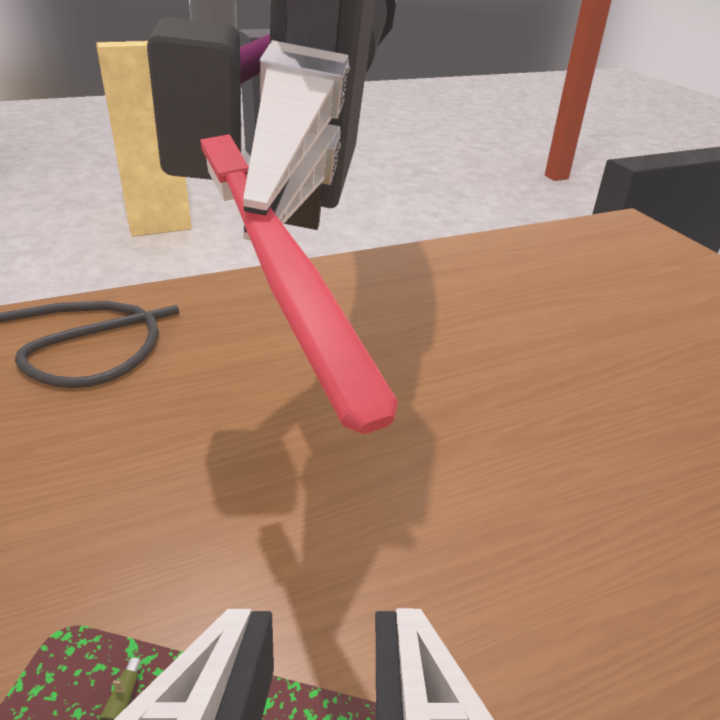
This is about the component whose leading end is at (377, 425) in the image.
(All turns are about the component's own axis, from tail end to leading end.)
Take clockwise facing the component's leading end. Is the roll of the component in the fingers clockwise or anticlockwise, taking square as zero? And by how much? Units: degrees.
Anticlockwise, 5 degrees
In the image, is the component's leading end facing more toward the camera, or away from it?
Toward
